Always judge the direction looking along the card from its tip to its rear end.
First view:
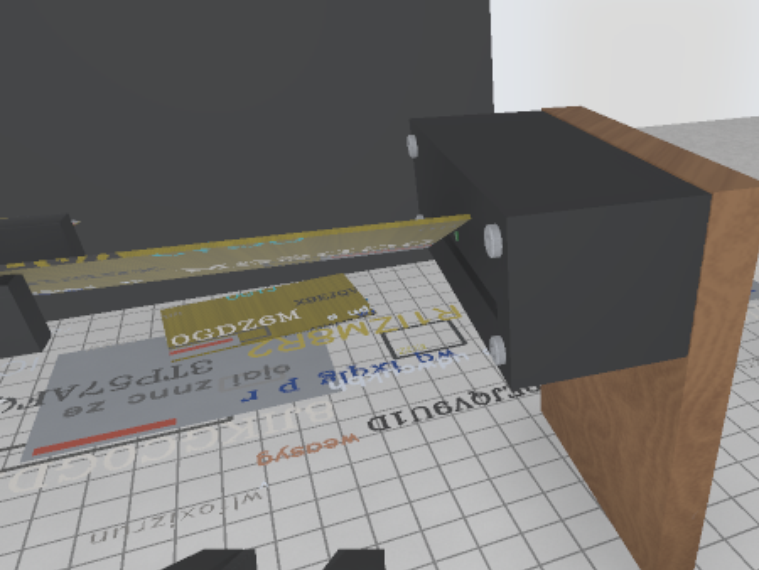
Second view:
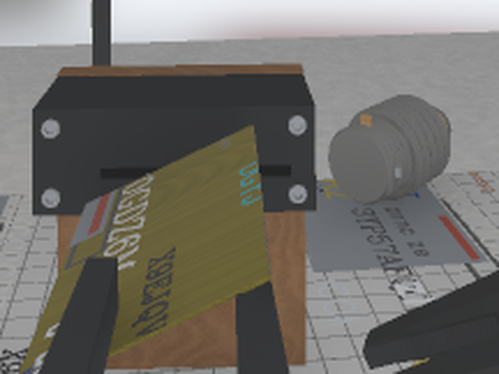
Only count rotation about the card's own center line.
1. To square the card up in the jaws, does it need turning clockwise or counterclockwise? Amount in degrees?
25 deg counterclockwise
